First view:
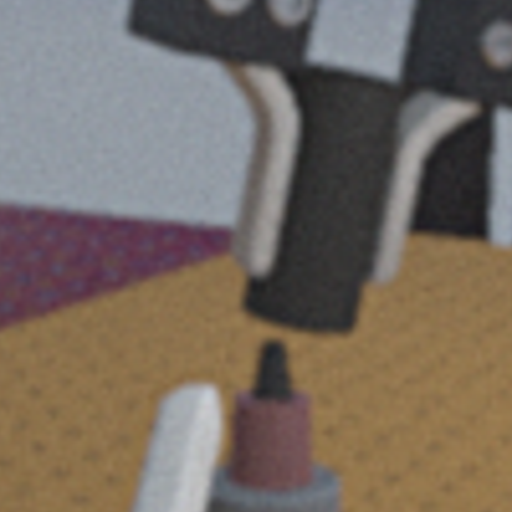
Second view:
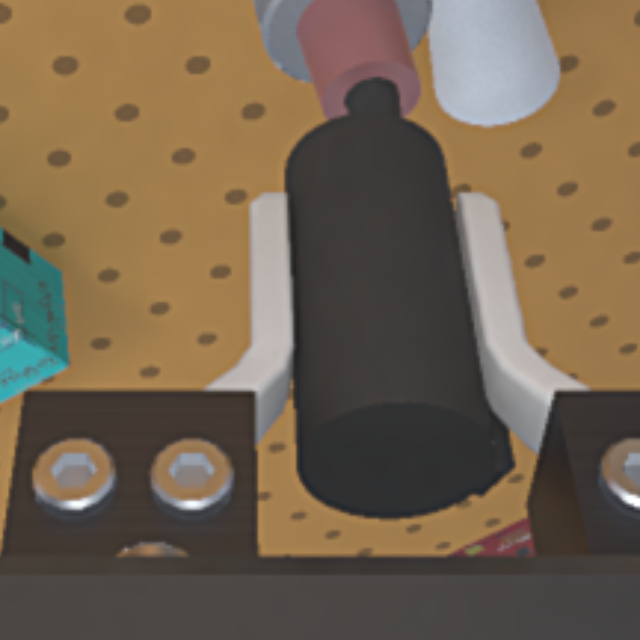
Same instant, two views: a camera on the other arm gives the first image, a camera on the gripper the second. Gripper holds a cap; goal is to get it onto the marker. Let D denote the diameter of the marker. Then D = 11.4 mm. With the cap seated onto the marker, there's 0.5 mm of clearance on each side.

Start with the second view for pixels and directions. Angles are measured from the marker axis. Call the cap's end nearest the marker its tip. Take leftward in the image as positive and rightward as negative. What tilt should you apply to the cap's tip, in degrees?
7.1°
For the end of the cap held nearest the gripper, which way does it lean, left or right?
left
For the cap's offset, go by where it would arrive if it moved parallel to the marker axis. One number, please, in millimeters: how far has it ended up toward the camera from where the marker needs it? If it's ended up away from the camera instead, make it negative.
+1.6 mm
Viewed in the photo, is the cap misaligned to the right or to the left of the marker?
Left
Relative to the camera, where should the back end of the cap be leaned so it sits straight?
Away from the camera
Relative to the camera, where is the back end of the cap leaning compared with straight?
Toward the camera
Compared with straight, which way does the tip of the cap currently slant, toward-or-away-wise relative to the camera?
Away from the camera
